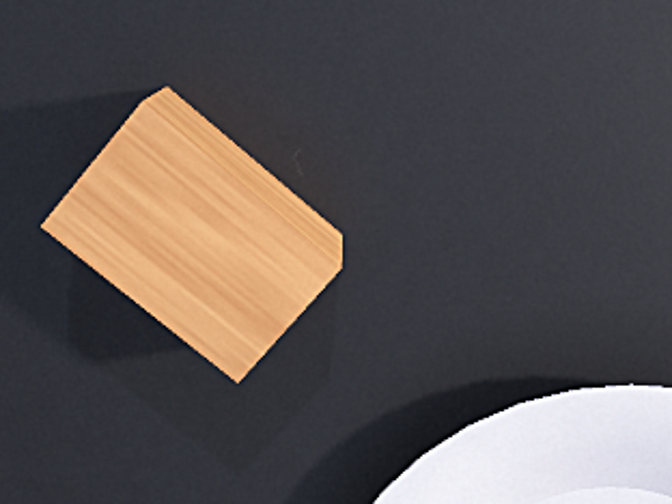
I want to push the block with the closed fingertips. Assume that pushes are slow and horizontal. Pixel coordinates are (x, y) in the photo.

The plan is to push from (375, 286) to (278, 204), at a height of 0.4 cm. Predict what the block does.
It slides, and turns counterclockwise by about 20° (seen from above).
